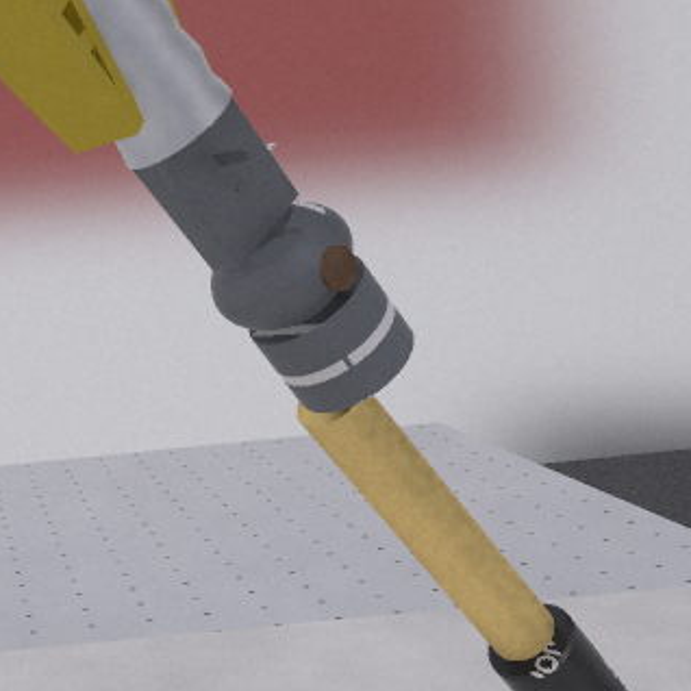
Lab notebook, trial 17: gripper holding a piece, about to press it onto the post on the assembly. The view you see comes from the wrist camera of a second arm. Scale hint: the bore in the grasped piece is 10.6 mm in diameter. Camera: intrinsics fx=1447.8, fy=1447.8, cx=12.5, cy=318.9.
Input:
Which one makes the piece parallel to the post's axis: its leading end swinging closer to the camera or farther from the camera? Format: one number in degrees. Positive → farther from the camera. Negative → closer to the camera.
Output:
+7
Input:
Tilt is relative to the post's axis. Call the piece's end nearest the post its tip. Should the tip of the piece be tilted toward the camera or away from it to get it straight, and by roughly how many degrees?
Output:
Away from the camera, 7°
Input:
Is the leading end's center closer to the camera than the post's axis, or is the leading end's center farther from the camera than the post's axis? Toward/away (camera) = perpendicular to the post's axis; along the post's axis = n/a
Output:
closer
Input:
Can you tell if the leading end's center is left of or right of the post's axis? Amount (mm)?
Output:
right, 6 mm
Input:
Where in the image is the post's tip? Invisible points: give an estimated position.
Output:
(321, 389)
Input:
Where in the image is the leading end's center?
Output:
(356, 368)
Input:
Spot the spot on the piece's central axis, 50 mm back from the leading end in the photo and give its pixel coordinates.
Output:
(145, 83)
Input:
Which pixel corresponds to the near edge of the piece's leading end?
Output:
(378, 392)
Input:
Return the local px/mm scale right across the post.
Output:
7.2
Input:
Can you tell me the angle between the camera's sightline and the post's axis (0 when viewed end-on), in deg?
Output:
54°
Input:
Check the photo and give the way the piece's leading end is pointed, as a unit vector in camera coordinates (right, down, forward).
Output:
[0.61, 0.73, 0.32]
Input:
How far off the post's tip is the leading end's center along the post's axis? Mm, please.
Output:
2 mm
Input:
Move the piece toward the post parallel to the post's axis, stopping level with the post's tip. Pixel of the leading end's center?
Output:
(363, 376)
